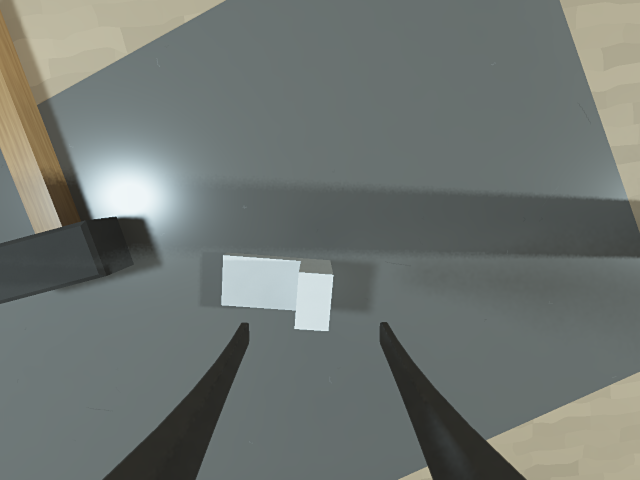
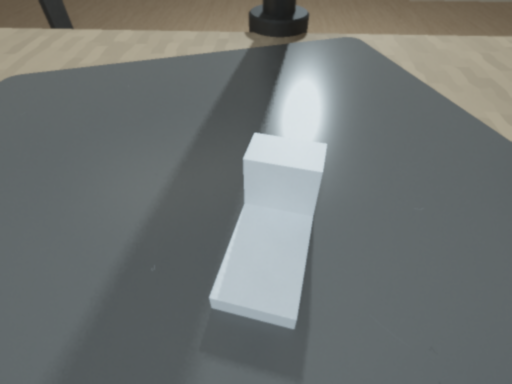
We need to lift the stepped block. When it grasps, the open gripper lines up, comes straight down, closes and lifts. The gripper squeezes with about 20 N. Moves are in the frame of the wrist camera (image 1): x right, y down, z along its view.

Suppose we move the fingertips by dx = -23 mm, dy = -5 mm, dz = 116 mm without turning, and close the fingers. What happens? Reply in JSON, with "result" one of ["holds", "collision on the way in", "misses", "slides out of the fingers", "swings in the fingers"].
{"result": "collision on the way in"}

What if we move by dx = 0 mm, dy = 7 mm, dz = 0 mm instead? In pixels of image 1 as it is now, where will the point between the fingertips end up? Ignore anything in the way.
[314, 347]

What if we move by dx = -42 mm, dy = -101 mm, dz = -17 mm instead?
[213, 101]
